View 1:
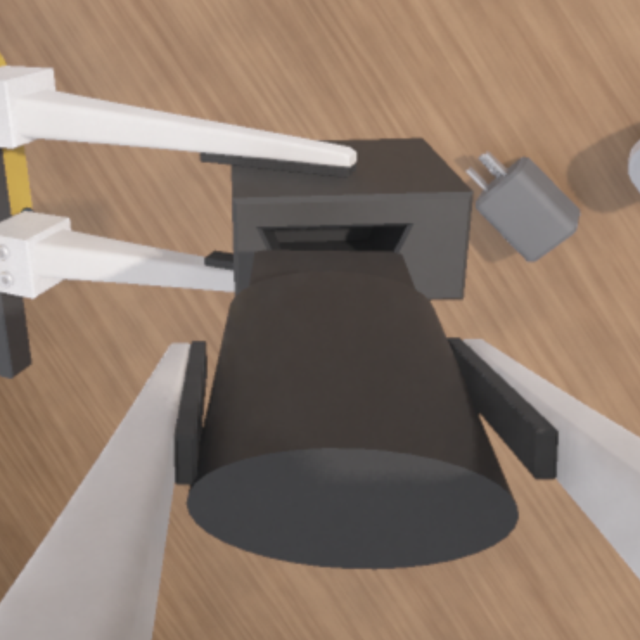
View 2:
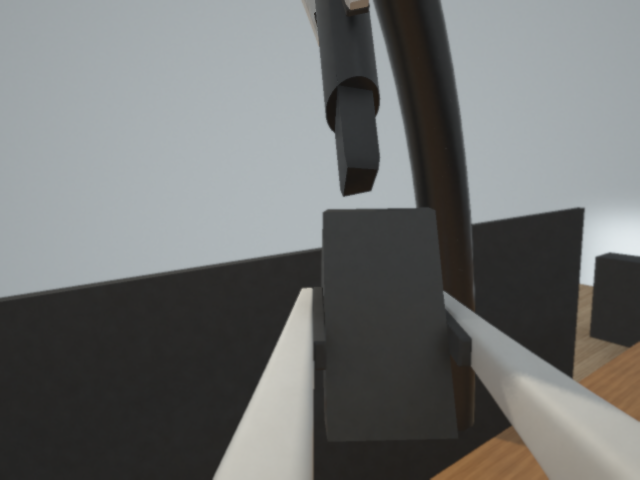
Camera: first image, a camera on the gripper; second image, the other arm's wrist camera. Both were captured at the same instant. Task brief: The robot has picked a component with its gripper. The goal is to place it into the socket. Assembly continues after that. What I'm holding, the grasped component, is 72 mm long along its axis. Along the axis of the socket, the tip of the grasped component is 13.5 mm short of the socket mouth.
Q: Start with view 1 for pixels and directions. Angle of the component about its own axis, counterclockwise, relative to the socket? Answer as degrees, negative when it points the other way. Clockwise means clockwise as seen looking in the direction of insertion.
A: -1

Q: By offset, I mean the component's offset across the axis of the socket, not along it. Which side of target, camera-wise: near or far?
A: Near.

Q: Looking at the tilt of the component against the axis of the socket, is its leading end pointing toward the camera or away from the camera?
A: Away

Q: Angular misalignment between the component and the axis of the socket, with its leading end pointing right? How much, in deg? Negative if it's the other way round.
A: 4

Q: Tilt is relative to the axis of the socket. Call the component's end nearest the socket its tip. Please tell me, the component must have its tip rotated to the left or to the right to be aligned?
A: To the left.
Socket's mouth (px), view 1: [334, 252]
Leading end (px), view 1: [326, 270]
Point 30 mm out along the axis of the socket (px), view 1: [356, 319]
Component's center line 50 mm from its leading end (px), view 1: [339, 402]
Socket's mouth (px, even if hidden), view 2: [368, 235]
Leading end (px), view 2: [359, 182]
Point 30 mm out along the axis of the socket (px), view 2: [363, 132]
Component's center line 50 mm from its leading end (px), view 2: [342, 15]
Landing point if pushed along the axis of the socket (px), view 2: [362, 231]
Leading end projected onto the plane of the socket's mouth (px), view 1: [319, 244]
